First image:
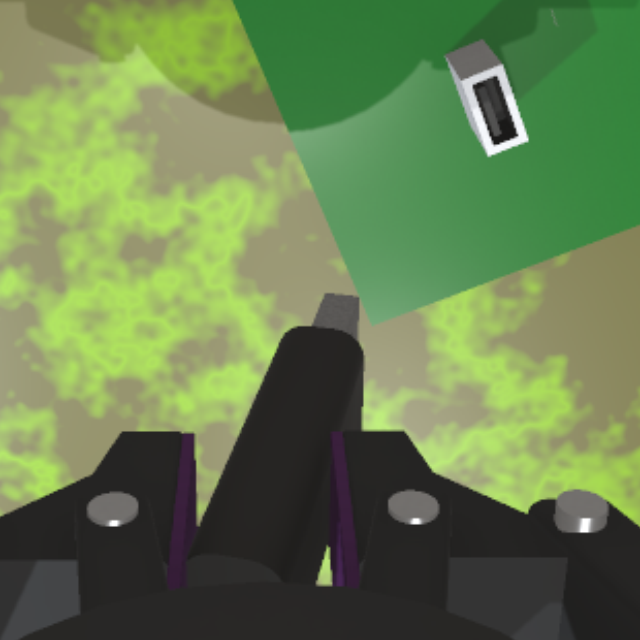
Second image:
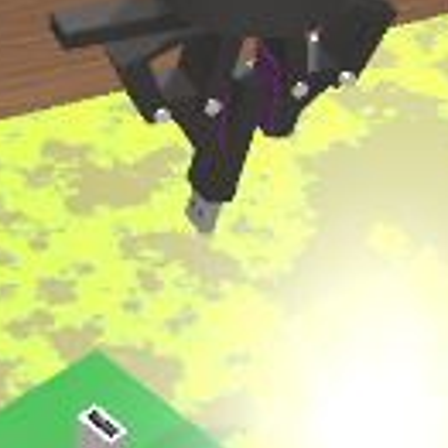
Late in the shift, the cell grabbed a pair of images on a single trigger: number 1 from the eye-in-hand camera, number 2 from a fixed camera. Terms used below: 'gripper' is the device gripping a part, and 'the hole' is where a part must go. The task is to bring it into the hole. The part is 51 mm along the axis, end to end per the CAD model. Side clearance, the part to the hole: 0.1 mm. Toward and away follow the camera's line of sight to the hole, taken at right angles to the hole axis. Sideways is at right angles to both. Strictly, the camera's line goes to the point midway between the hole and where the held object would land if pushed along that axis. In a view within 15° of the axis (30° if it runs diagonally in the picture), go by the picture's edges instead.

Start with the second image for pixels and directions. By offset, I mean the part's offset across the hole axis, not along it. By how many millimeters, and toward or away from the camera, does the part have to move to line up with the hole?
23 mm toward the camera.
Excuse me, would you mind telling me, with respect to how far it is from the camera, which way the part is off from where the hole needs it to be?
Too far from the camera
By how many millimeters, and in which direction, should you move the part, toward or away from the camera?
23 mm toward the camera
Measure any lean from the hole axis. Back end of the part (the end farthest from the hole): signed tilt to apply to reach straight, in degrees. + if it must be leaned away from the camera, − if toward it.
-13°
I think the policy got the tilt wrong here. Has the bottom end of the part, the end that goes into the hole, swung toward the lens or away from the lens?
toward
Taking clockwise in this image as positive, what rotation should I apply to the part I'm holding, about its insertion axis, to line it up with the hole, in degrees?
-23°
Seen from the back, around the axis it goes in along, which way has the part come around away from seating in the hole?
Clockwise
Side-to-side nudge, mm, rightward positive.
-24 mm
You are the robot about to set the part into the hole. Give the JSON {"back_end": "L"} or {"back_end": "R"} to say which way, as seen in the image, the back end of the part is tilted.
{"back_end": "R"}
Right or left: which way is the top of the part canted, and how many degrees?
Right, 10 degrees
